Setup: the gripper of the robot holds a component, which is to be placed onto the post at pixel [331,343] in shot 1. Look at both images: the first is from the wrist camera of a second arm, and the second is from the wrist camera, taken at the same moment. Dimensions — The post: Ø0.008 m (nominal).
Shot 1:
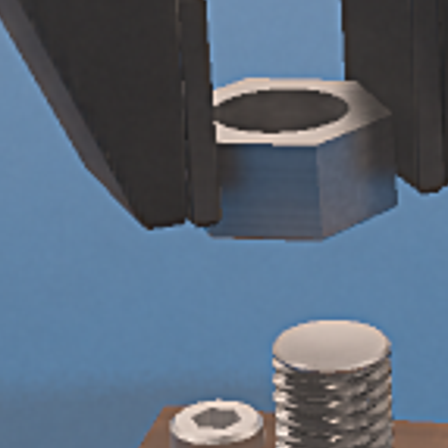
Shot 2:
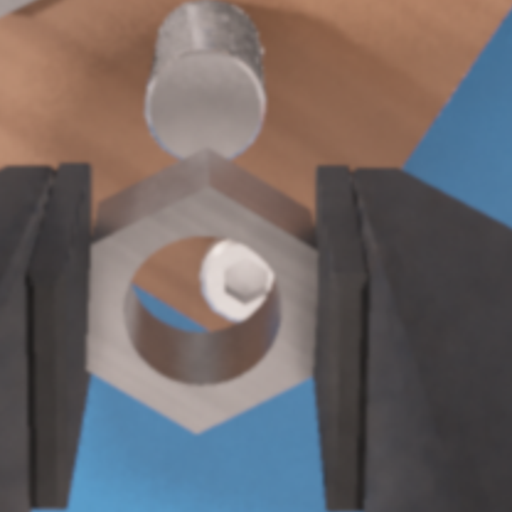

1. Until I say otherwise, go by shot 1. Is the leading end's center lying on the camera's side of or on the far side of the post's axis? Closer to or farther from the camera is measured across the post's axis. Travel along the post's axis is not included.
Far side
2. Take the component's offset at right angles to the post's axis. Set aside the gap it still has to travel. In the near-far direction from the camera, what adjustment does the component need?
Move it nearer the camera.
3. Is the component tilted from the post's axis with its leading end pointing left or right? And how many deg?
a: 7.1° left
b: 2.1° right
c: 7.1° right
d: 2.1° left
b
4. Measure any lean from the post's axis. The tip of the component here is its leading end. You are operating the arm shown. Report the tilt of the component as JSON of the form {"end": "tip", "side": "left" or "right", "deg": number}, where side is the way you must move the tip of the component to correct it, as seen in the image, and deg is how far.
{"end": "tip", "side": "left", "deg": 2.1}
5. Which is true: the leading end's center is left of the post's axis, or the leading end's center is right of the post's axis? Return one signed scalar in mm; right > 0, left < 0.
-2.4
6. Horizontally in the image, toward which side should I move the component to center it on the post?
The right.
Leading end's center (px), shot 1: (288, 205)
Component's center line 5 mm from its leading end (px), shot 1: (282, 135)
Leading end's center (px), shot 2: (201, 262)
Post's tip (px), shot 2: (205, 108)
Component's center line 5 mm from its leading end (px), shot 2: (202, 297)
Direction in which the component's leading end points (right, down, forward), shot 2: [-0.03, -0.15, 0.99]
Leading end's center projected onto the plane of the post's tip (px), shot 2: (204, 220)
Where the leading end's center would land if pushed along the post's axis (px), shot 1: (292, 300)
